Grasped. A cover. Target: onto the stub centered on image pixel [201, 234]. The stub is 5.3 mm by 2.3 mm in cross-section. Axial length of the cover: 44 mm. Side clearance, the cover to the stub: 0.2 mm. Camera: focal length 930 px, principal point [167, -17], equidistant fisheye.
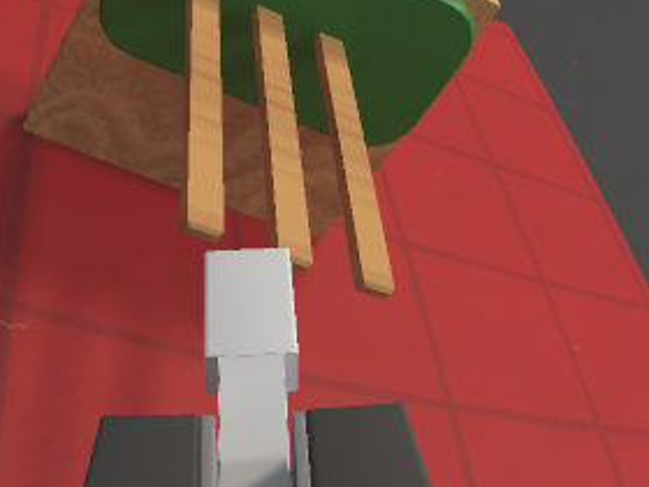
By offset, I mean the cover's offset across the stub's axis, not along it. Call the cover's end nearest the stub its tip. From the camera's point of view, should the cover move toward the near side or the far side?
Toward the near side.
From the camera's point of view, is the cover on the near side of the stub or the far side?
The far side.
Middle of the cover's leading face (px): [247, 268]
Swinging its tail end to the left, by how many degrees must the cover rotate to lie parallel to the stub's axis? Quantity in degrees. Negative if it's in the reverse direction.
0
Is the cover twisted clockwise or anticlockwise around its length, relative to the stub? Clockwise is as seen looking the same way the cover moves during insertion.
Anticlockwise
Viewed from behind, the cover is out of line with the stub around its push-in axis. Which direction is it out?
Counterclockwise
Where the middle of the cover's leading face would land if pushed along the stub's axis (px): [246, 254]
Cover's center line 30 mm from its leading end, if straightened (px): [254, 465]
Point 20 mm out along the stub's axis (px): [200, 356]
